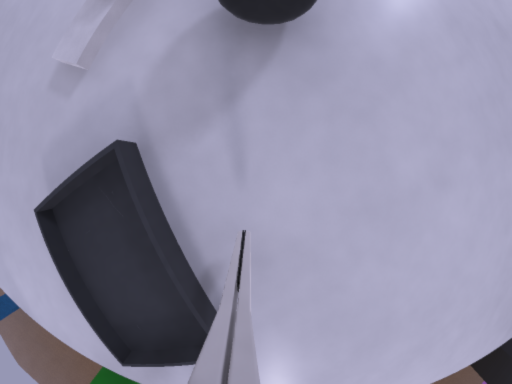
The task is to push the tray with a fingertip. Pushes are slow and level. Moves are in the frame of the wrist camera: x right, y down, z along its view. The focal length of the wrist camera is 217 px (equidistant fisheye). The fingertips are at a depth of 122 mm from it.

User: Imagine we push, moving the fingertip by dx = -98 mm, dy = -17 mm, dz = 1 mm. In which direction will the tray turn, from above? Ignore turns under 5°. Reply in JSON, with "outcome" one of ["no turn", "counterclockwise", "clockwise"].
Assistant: {"outcome": "counterclockwise"}
